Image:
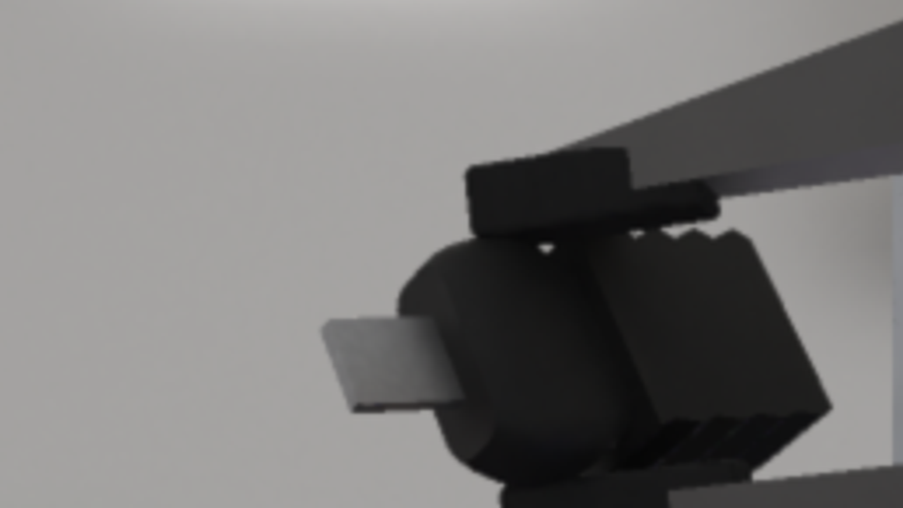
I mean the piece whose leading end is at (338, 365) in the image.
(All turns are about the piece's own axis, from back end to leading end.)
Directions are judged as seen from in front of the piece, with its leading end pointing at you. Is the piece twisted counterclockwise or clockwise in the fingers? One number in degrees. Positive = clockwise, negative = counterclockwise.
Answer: -24
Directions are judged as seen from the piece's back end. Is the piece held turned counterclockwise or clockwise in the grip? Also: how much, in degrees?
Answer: 24° clockwise
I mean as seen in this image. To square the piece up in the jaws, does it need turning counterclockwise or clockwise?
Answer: Clockwise
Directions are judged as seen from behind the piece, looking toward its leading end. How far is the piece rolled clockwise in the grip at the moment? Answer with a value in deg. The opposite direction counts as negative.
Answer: 24
